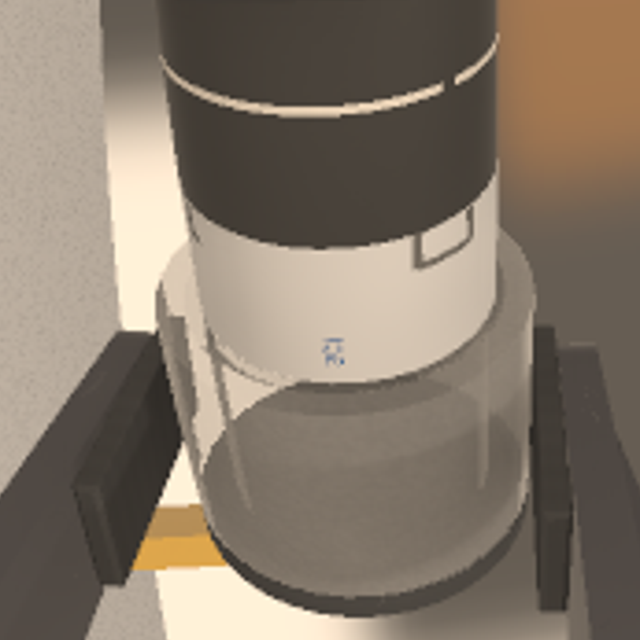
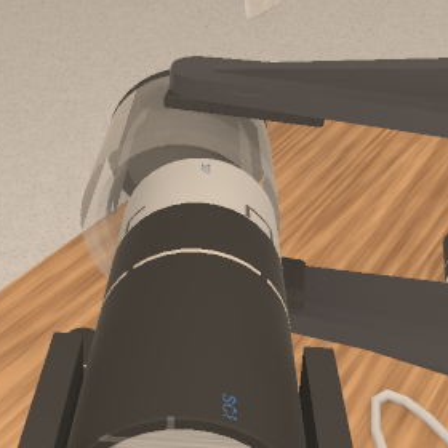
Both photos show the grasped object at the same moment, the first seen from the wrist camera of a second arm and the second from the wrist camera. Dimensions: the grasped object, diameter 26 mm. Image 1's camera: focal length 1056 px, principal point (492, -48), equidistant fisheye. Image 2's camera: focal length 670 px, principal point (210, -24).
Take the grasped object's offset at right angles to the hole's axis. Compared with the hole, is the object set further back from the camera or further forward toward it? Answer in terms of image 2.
Further forward
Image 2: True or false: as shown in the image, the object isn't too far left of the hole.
True
